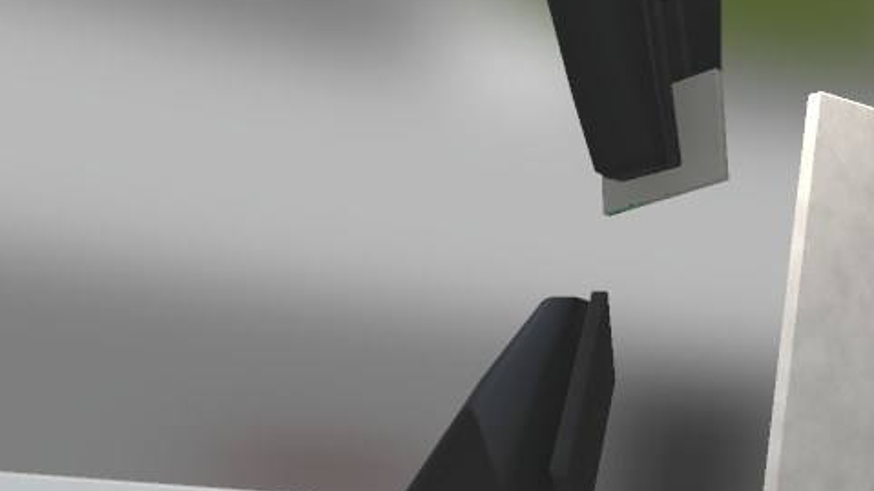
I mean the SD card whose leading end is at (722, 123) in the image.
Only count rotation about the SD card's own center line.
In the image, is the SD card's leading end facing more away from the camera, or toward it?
toward
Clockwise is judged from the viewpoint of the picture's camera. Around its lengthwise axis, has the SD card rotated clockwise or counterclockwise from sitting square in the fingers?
clockwise
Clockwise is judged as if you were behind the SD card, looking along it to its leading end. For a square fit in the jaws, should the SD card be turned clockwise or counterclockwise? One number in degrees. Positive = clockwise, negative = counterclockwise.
+11
